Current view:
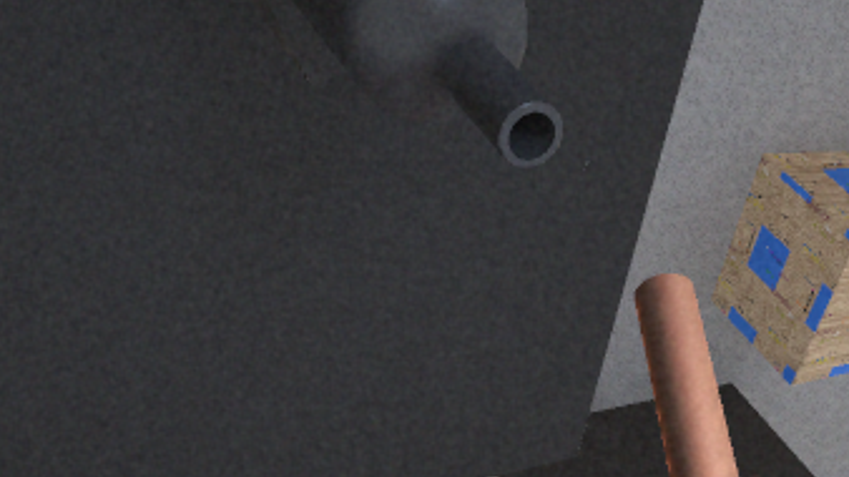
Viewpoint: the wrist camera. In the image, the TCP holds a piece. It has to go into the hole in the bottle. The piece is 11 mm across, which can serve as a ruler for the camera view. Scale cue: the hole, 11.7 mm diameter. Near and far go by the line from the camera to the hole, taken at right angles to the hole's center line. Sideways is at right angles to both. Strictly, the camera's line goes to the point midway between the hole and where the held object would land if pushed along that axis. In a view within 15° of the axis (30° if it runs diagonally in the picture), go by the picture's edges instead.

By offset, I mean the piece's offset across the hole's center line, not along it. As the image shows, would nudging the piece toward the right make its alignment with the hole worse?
No
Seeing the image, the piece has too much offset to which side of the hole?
The left
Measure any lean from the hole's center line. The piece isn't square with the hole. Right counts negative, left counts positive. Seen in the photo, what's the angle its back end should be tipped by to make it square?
-24°
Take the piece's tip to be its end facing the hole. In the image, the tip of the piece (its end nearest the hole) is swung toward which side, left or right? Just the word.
right
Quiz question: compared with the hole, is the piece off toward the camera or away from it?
Toward it
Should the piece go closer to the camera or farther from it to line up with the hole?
Farther
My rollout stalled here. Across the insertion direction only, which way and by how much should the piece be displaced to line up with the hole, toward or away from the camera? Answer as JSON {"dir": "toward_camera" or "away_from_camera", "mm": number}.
{"dir": "away_from_camera", "mm": 12.8}
